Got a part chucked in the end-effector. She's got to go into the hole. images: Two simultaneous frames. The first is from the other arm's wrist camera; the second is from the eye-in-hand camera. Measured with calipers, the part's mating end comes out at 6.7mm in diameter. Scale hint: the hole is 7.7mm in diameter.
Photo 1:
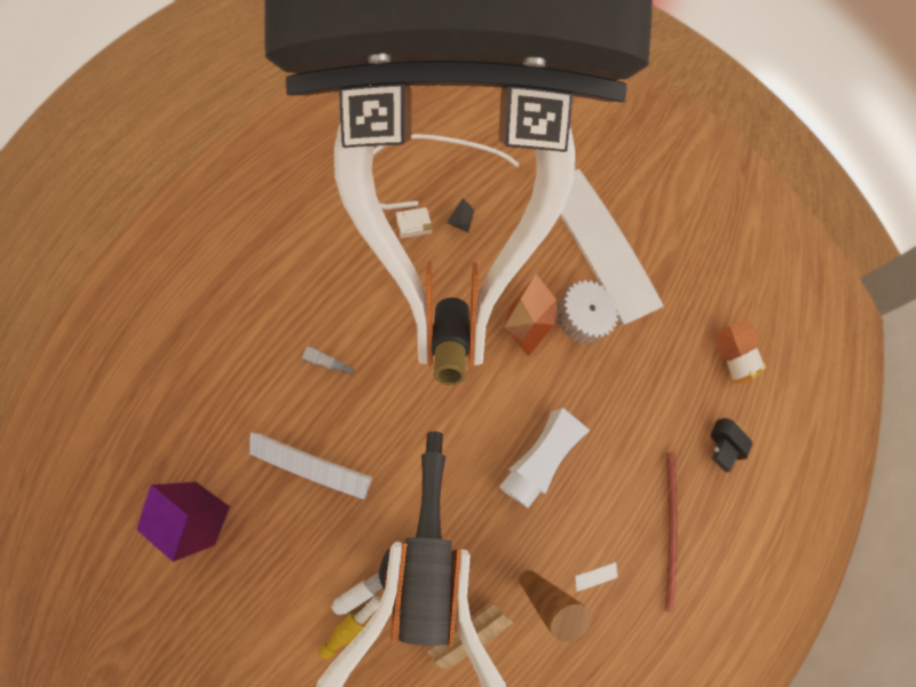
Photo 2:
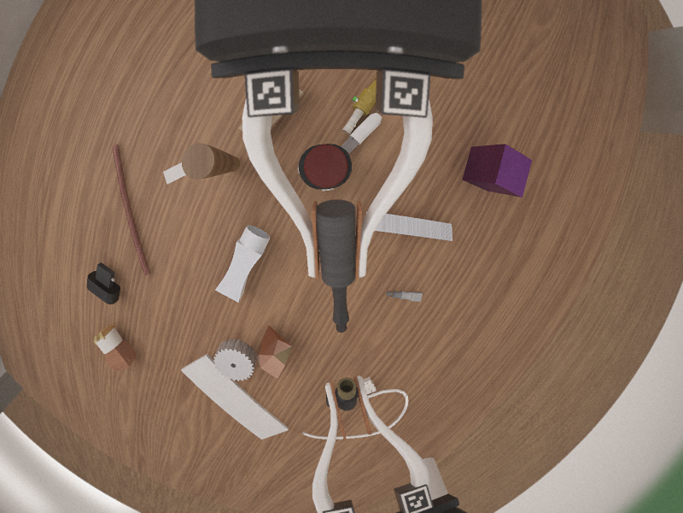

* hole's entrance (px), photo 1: [449, 376]
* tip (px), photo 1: [435, 434]
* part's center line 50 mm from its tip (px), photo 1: [427, 556]
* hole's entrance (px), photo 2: [346, 385]
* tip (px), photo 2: [341, 328]
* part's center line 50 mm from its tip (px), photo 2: [338, 267]
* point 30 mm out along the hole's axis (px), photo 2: [346, 365]
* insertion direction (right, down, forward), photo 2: [0.02, 0.72, 0.70]
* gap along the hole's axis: 1.1 mm
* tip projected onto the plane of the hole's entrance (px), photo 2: [341, 329]
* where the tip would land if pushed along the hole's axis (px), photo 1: [435, 431]

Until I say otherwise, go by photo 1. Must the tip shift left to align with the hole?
no

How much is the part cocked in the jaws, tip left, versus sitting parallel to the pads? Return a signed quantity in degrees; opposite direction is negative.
2

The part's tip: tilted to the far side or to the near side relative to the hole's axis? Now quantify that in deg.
near side, 7°

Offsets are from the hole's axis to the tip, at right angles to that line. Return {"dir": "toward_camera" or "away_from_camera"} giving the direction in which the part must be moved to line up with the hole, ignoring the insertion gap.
{"dir": "toward_camera"}

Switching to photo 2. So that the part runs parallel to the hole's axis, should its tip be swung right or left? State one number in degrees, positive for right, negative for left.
-1
